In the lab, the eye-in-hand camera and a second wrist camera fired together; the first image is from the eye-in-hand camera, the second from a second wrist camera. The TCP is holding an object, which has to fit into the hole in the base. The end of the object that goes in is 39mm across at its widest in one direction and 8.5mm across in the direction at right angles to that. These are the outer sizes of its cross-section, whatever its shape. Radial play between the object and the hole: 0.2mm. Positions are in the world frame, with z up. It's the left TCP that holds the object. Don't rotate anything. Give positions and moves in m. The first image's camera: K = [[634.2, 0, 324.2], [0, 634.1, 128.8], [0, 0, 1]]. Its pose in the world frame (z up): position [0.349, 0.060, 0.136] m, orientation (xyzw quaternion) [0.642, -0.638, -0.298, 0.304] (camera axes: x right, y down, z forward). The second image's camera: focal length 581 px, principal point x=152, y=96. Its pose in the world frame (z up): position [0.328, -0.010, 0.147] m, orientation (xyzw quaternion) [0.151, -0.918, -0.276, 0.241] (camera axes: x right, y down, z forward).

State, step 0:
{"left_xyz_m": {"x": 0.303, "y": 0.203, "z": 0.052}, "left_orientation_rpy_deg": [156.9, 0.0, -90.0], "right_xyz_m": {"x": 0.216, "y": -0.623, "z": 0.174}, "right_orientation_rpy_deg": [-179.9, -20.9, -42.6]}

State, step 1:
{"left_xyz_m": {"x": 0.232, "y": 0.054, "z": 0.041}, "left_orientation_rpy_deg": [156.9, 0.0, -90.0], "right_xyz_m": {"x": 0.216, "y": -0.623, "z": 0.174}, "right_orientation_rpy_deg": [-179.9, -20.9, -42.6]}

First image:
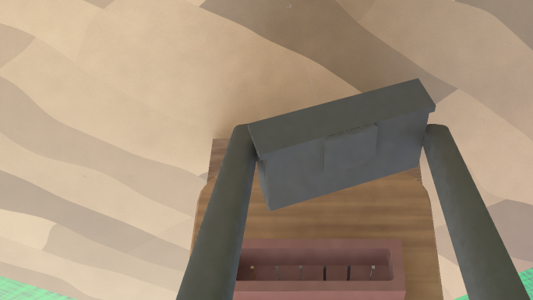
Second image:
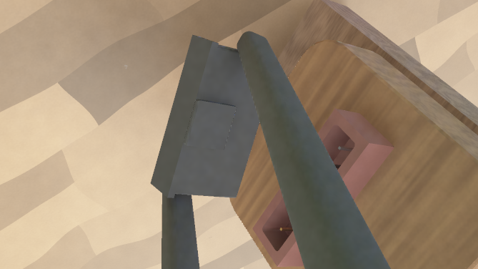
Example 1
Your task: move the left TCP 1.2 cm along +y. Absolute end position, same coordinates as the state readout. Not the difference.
{"x": 0.232, "y": 0.066, "z": 0.041}

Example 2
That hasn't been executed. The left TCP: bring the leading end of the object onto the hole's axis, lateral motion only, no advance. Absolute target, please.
{"x": 0.232, "y": 0.061, "z": 0.058}

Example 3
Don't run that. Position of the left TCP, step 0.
{"x": 0.303, "y": 0.203, "z": 0.052}

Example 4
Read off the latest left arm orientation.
[156.9, 0.0, -90.0]

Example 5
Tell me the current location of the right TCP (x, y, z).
{"x": 0.216, "y": -0.623, "z": 0.174}
